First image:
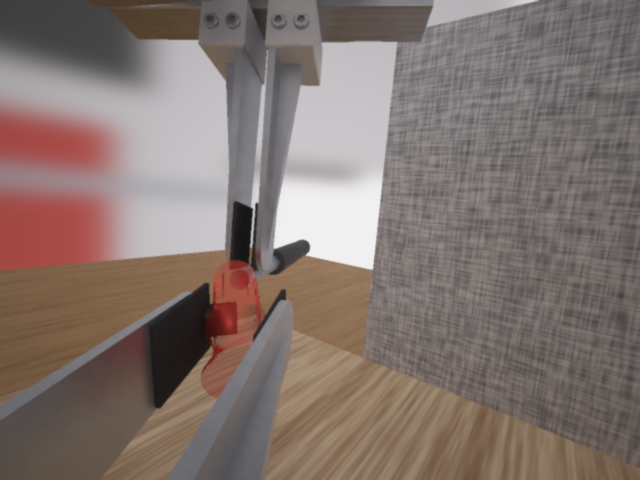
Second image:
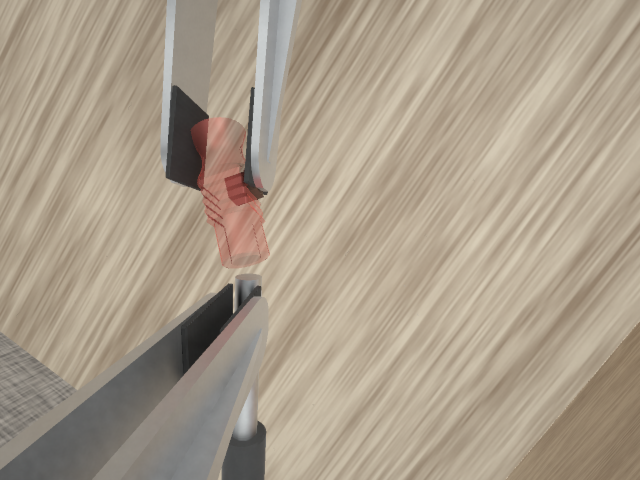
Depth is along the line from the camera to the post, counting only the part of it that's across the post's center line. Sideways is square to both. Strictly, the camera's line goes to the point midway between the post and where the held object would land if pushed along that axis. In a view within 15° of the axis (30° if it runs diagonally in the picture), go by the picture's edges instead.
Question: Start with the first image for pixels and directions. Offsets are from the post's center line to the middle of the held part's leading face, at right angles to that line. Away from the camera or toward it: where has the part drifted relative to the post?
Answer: Toward it
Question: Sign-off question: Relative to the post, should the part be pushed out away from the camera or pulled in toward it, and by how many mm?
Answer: Out away from the camera, 1 mm
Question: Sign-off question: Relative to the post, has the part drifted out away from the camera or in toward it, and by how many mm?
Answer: In toward the camera, 1 mm
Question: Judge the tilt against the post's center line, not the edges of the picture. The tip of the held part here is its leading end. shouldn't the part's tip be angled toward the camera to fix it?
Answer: yes
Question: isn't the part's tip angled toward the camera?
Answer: no
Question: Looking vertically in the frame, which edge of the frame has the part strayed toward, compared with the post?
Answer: The top edge
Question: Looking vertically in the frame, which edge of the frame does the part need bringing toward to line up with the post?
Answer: The bottom edge
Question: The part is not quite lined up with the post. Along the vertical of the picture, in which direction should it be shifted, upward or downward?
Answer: Downward
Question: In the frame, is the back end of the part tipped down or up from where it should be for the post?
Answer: down
